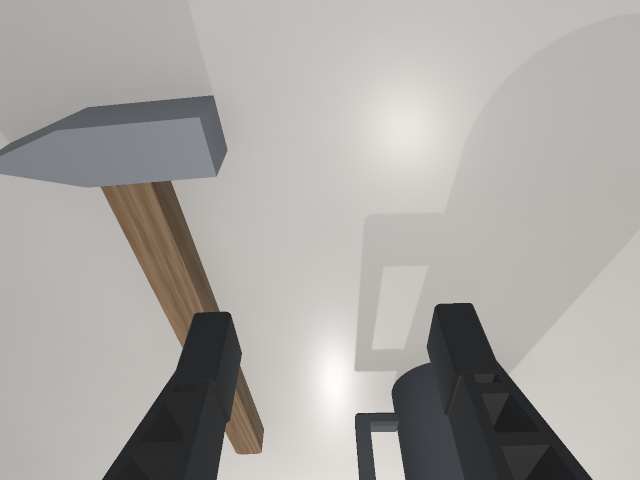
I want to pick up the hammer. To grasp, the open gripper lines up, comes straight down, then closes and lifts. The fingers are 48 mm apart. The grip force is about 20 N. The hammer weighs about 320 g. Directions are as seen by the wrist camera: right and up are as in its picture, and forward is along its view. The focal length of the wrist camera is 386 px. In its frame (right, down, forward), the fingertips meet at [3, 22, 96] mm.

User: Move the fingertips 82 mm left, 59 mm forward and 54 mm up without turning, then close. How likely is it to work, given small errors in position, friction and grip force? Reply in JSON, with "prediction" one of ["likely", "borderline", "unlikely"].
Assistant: {"prediction": "unlikely"}

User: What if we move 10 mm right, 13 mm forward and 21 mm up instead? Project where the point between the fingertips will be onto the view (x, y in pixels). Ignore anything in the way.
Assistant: [365, 244]

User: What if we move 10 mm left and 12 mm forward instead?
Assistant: [294, 320]
